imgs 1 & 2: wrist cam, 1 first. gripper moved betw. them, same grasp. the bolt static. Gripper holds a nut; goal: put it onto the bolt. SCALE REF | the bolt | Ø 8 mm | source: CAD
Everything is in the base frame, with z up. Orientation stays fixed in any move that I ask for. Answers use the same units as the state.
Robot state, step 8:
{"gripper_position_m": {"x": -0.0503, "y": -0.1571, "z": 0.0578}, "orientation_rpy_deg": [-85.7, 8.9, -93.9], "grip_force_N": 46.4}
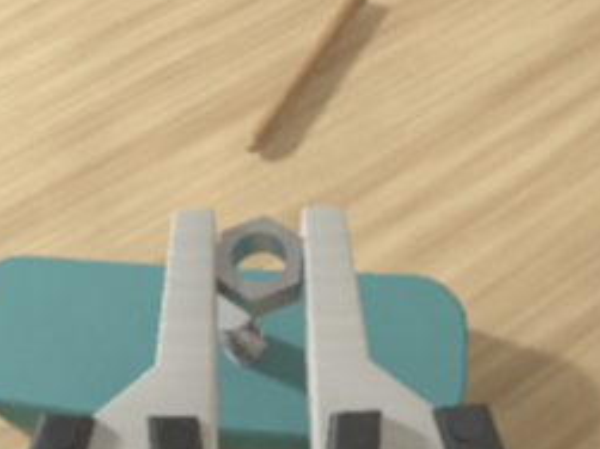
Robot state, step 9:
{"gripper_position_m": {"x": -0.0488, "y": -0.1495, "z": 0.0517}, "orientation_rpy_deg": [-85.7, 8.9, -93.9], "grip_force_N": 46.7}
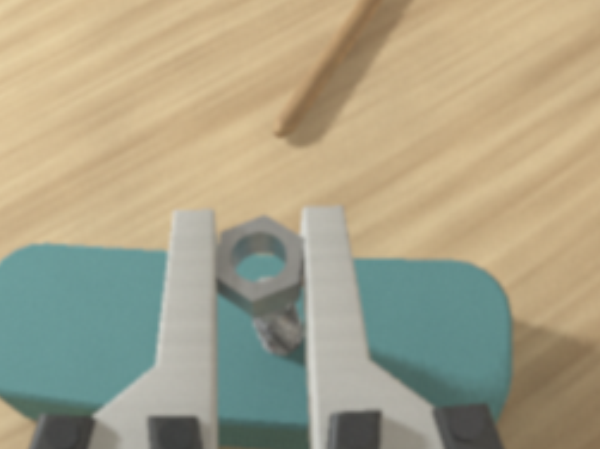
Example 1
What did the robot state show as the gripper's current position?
{"x": -0.0488, "y": -0.1495, "z": 0.0517}
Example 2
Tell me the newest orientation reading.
[-85.7, 8.9, -93.9]
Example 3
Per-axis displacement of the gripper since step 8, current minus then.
{"x": 0.0015, "y": 0.0076, "z": -0.0061}
